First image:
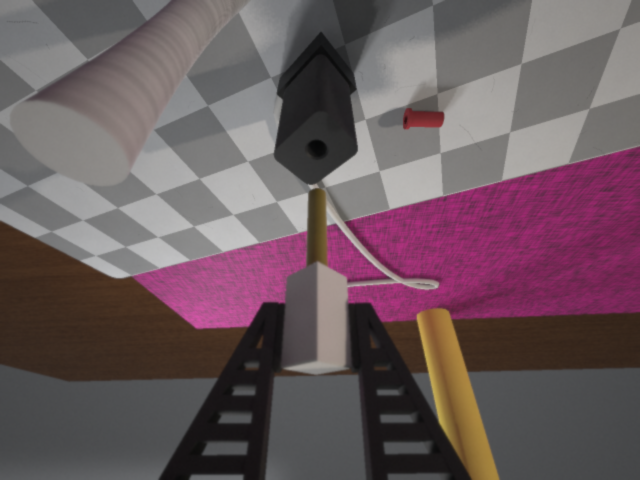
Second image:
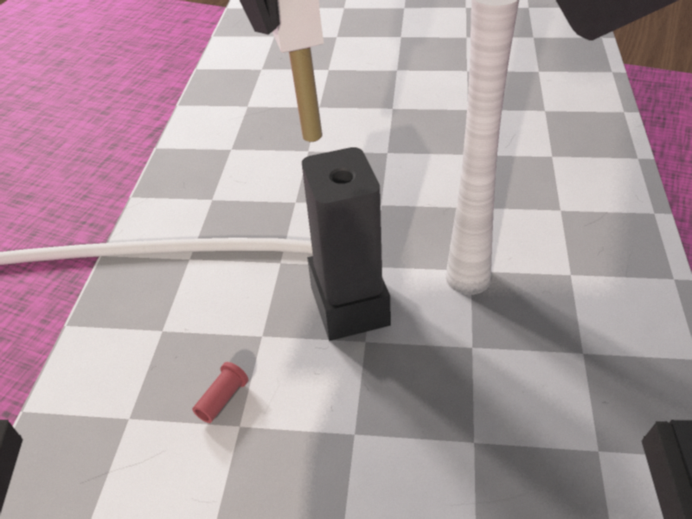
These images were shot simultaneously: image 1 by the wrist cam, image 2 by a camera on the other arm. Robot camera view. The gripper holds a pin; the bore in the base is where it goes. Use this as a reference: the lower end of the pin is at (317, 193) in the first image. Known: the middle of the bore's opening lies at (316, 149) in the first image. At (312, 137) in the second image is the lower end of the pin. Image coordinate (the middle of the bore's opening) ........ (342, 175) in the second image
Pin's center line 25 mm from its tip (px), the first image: (316, 245)
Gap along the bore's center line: 13.3 mm
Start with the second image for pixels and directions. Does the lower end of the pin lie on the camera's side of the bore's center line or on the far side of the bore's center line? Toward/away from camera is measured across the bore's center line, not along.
Far side
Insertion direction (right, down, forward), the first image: [0.00, -0.79, 0.61]
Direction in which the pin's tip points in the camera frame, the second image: [0.09, 0.72, 0.69]
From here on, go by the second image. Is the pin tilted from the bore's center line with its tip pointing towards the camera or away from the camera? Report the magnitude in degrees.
1.1 degrees towards
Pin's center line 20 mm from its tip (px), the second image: (305, 86)
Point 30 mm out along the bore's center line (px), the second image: (336, 102)
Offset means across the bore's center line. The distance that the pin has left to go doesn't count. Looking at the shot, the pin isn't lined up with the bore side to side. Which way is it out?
Left
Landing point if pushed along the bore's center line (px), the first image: (317, 171)
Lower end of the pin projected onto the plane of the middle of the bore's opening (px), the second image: (316, 168)
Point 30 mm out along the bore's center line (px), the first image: (316, 203)
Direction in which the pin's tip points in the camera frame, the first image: [-0.01, -0.82, 0.58]
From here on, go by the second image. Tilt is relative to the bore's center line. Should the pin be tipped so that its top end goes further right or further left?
right
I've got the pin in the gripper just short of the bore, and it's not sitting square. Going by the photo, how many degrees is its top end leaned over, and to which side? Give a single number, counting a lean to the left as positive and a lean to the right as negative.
2.1°
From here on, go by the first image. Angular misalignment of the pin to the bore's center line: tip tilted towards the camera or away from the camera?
Towards
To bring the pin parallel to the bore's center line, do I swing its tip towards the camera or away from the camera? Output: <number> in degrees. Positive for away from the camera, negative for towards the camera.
2.4
